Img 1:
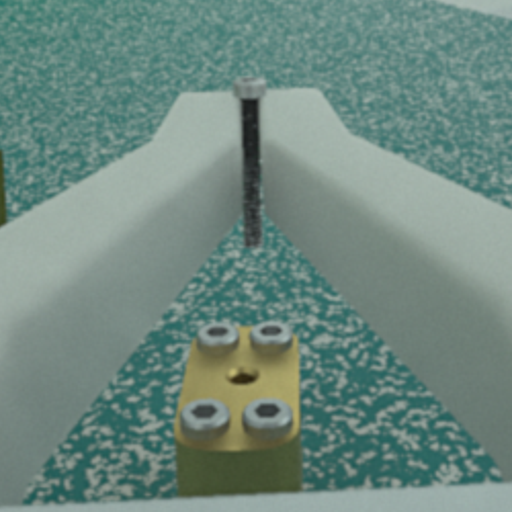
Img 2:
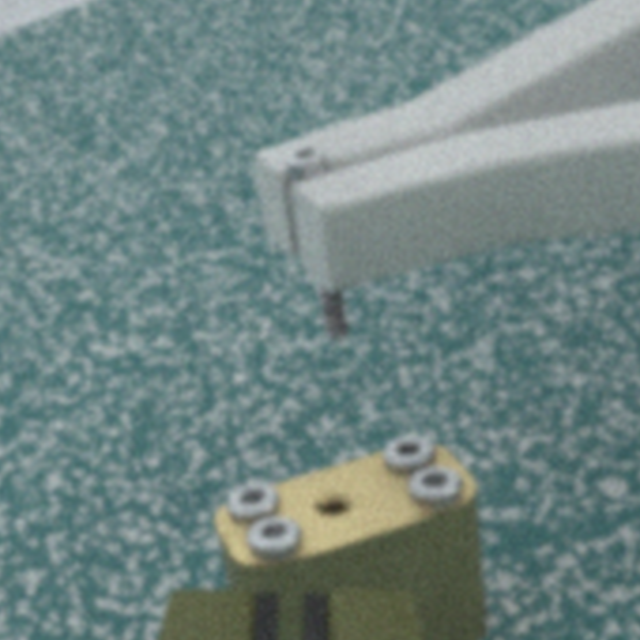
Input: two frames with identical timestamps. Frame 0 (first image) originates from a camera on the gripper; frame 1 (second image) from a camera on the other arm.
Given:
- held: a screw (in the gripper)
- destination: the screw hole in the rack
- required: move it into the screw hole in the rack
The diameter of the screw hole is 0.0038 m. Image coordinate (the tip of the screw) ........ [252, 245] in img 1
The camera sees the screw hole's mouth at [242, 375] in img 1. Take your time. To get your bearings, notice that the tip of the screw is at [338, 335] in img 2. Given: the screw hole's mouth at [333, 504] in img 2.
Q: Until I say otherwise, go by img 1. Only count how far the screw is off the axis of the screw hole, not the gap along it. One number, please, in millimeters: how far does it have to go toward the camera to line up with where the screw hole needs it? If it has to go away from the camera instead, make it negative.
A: -4.6 mm
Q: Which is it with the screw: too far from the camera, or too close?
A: Too close to the camera, 4.6 mm.
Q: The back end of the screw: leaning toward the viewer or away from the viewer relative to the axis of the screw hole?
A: Away
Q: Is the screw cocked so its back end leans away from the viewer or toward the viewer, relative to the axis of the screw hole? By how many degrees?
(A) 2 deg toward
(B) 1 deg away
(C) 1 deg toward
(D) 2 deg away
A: D
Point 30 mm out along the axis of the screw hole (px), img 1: [235, 181]
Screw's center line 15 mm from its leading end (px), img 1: [250, 141]
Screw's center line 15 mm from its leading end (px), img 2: [317, 223]
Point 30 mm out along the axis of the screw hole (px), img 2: [302, 295]
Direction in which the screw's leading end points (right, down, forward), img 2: [0.18, 0.80, 0.58]
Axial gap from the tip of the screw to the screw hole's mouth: 22.2 mm
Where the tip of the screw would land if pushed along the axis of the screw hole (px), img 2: [358, 485]
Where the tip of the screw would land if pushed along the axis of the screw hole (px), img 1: [258, 392]
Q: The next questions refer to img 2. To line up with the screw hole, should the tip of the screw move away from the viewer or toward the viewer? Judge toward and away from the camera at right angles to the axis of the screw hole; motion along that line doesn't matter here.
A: Toward
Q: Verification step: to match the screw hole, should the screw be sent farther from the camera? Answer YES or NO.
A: NO
